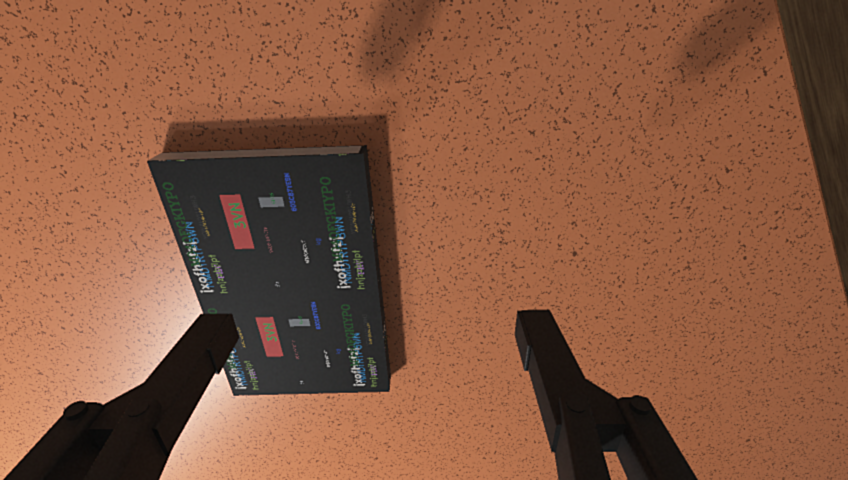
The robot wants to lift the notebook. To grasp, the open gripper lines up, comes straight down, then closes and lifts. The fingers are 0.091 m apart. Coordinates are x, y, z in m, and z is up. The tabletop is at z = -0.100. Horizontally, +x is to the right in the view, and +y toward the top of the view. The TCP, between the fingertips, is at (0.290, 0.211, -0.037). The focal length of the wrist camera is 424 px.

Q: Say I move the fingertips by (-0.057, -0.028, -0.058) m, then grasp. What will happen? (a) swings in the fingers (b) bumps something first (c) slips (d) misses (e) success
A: b

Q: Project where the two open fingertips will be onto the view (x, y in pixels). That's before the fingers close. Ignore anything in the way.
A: (177, 291) and (367, 288)

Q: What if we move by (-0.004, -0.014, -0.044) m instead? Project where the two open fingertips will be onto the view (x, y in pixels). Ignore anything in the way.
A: (273, 284) and (483, 281)

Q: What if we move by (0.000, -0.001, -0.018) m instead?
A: (255, 296) and (506, 293)
